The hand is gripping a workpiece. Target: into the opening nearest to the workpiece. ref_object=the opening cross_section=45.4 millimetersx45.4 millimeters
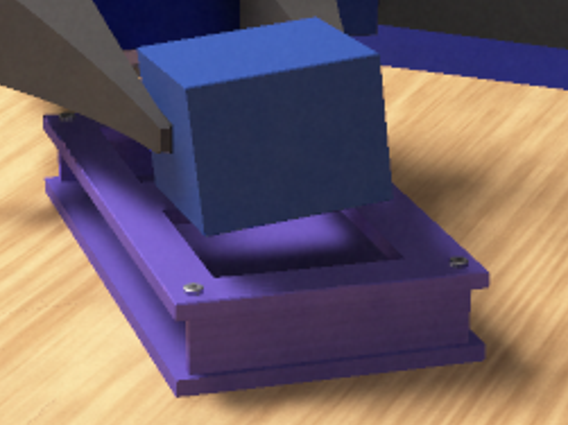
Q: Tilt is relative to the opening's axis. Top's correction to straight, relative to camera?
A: 2° toward the camera.

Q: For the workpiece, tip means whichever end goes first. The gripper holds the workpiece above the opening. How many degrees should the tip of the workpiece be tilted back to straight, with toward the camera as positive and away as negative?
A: -2°

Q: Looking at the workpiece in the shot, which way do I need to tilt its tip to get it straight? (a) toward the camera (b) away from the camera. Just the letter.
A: b

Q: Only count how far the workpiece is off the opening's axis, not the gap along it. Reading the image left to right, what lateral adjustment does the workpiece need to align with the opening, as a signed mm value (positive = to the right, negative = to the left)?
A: +2.2 mm

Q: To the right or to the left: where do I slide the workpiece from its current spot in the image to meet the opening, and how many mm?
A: To the right, 2.2 mm

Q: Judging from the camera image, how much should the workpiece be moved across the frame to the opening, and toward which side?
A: 2.2 mm toward the right

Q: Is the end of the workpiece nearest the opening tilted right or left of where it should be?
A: right

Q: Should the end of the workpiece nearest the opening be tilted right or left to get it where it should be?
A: left
